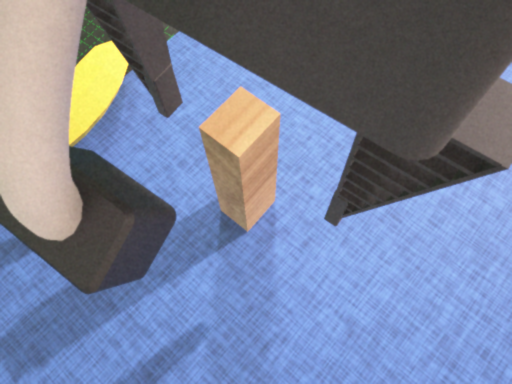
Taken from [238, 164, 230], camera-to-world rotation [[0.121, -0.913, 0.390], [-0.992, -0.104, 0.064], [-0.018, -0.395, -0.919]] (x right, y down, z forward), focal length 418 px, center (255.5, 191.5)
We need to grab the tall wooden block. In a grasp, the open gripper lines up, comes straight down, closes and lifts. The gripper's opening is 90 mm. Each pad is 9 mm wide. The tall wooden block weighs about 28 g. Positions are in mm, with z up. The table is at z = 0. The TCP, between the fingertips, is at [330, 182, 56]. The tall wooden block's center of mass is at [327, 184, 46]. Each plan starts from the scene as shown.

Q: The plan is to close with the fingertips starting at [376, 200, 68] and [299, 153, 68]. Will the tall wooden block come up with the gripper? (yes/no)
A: no

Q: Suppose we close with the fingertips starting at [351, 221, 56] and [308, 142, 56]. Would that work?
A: Yes.

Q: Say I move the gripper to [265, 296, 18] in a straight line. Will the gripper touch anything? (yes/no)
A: no

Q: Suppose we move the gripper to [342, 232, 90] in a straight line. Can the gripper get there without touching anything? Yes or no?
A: No

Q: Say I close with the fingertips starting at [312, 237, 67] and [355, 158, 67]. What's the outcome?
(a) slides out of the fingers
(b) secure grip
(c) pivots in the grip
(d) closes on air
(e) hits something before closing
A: a

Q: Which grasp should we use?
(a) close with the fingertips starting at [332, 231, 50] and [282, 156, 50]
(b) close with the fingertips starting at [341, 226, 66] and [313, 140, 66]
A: (b)

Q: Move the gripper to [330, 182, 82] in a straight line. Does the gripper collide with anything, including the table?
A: No

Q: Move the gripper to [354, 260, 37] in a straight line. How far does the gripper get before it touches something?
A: About 37 mm

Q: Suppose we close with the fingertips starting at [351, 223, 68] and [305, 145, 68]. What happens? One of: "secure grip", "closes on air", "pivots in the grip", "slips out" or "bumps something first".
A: secure grip

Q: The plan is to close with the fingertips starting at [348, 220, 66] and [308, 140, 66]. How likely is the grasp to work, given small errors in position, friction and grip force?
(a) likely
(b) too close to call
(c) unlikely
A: a

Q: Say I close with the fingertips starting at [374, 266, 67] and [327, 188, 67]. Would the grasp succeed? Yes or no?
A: No

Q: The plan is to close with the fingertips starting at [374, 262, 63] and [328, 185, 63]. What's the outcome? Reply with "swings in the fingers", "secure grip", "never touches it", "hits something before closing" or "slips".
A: hits something before closing
